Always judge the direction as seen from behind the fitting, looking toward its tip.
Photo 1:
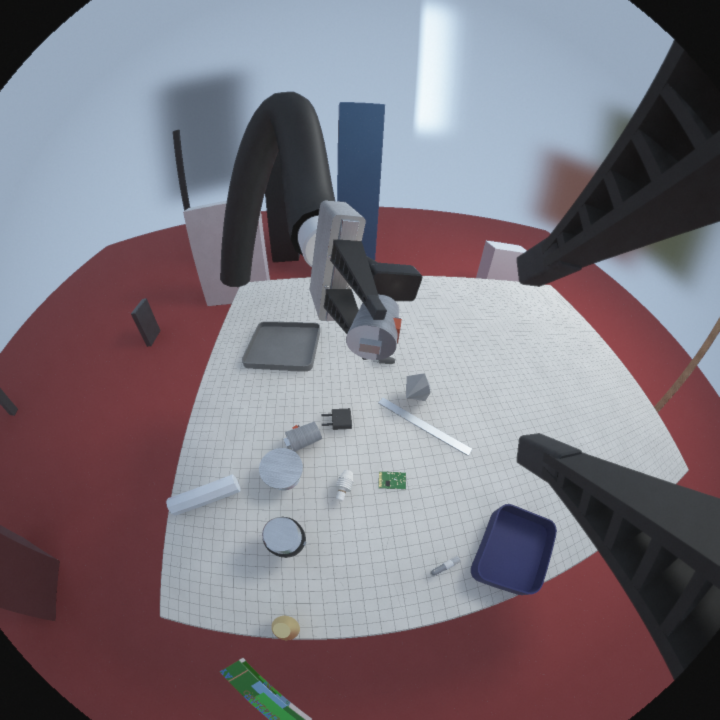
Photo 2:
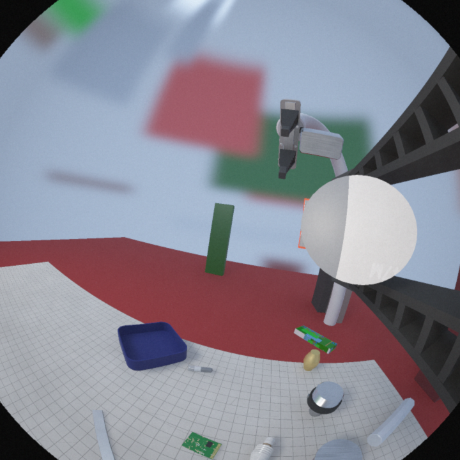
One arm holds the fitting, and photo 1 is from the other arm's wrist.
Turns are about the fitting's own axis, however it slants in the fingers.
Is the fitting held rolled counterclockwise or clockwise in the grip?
Clockwise
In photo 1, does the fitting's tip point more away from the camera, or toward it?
Toward
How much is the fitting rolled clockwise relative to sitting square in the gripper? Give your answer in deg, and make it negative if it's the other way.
+8
